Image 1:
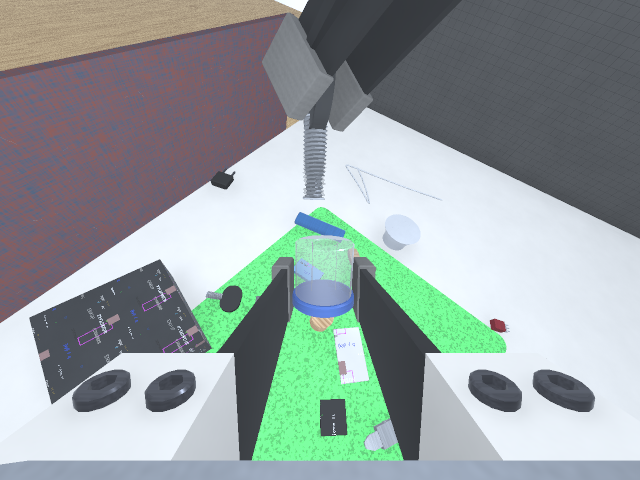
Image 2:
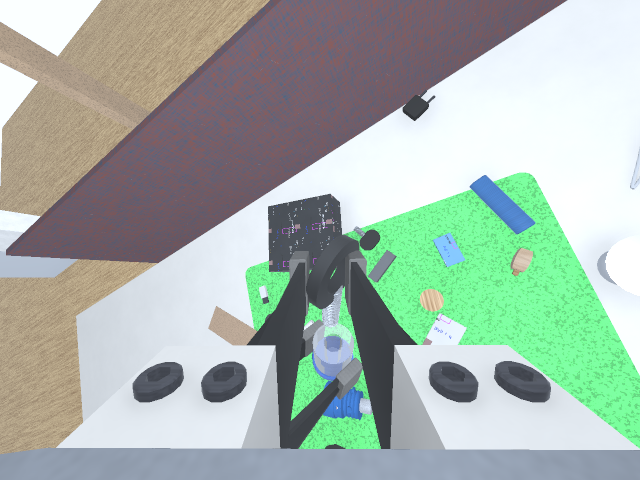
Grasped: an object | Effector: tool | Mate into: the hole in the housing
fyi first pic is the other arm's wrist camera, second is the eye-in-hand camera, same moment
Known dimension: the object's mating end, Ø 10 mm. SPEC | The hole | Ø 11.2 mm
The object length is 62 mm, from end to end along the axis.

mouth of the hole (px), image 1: (324, 241)
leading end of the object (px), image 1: (313, 199)
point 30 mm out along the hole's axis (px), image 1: (327, 171)
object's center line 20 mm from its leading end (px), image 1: (315, 150)
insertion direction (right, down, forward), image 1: [-0.03, 0.97, 0.25]
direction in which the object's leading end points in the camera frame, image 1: [-0.03, 0.98, 0.21]
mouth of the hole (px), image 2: (333, 341)
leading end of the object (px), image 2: (330, 319)
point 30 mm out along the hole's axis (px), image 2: (334, 318)
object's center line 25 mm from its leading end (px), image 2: (332, 295)
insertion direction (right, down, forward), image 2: [0.02, 0.71, 0.70]
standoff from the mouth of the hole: 18 mm
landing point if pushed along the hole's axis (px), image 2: (329, 333)
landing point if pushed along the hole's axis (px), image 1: (313, 240)

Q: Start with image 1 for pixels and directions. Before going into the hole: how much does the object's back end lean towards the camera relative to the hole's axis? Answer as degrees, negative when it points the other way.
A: -2

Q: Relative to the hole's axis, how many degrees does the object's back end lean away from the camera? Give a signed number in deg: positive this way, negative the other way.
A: +2

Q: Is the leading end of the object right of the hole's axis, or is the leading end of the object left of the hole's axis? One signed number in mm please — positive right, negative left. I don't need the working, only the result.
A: -5
